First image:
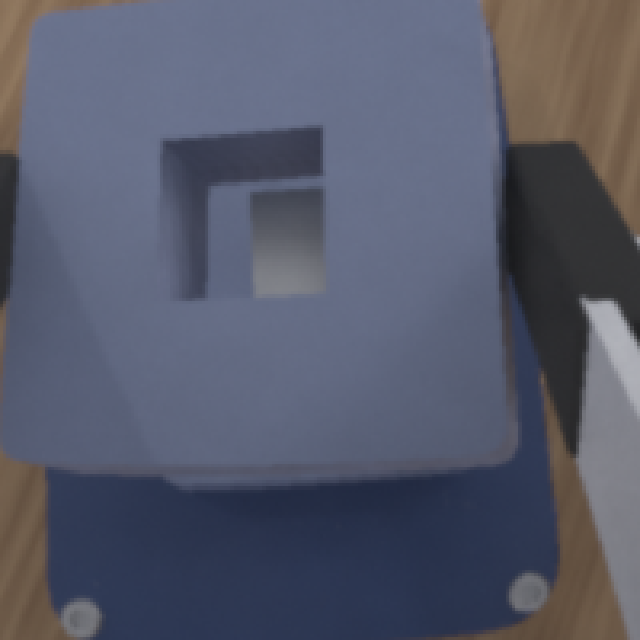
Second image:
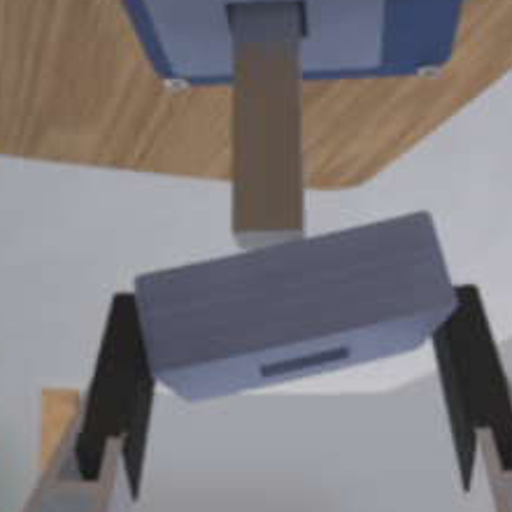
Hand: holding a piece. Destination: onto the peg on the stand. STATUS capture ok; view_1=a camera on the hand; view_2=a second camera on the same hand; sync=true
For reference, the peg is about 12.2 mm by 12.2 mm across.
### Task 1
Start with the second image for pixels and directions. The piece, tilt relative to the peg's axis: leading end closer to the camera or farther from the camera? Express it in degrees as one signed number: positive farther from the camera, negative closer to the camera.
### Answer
1
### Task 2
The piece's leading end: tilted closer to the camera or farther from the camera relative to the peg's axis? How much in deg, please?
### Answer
Farther, 1°
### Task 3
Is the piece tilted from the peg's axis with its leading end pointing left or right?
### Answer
Left
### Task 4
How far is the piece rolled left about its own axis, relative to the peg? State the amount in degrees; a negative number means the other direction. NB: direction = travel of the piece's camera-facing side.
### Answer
-3
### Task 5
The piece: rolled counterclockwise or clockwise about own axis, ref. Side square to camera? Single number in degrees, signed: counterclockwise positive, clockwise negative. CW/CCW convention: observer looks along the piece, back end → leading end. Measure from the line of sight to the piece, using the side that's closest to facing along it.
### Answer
-2
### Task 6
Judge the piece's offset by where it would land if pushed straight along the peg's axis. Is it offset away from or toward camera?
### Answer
Toward
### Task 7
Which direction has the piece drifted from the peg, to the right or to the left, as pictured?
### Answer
It has drifted to the right.
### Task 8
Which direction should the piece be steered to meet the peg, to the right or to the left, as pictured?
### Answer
It should be steered to the left.
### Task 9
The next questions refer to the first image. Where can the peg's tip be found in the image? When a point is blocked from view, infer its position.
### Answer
(307, 241)
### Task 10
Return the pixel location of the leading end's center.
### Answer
(281, 252)
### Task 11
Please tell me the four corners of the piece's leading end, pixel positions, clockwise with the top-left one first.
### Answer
(87, 68), (488, 24), (519, 463), (64, 472)
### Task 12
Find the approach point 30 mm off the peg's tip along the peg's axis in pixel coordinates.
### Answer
(299, 148)
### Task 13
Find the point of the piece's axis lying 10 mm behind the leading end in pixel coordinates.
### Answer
(254, 227)
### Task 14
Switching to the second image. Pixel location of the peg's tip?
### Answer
(270, 240)
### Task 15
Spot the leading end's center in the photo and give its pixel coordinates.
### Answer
(285, 278)
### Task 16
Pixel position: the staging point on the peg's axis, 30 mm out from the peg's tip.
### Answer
(273, 409)
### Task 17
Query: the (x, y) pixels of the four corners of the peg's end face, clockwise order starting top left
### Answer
(231, 232), (303, 230), (306, 248), (240, 250)
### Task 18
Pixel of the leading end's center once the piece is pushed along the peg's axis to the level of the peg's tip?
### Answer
(284, 235)
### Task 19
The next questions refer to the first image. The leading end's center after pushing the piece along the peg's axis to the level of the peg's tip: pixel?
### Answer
(284, 270)
